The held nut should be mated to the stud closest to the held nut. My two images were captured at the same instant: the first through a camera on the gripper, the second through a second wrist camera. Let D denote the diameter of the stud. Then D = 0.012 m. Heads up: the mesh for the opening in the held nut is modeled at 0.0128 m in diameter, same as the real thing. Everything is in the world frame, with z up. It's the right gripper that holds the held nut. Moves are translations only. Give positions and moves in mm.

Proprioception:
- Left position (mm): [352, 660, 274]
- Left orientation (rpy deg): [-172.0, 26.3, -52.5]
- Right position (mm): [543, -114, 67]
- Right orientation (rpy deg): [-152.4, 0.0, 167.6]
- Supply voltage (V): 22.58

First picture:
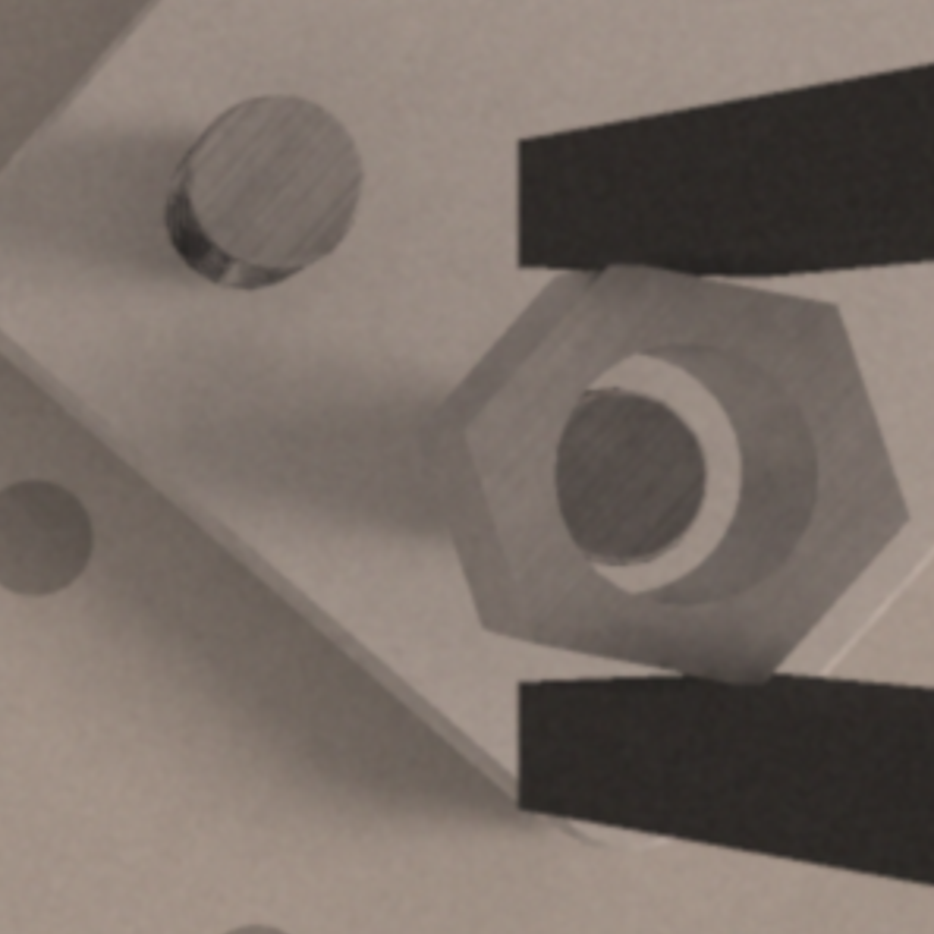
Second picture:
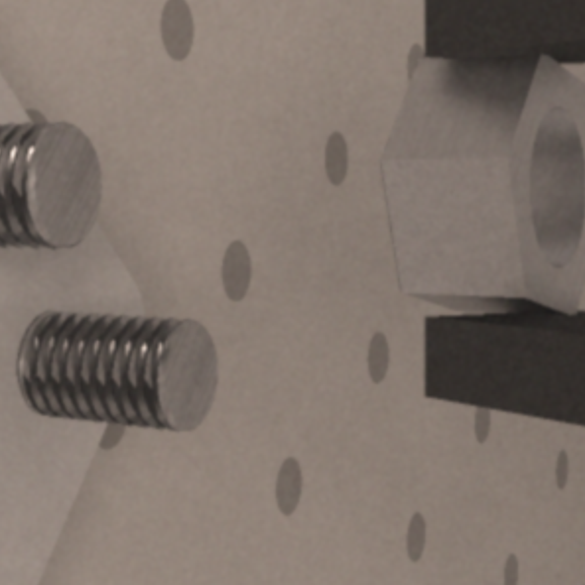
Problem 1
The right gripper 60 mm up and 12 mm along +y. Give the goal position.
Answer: [543, -102, 127]
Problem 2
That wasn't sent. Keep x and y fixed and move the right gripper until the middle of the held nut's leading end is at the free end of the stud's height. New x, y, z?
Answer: [543, -114, 36]
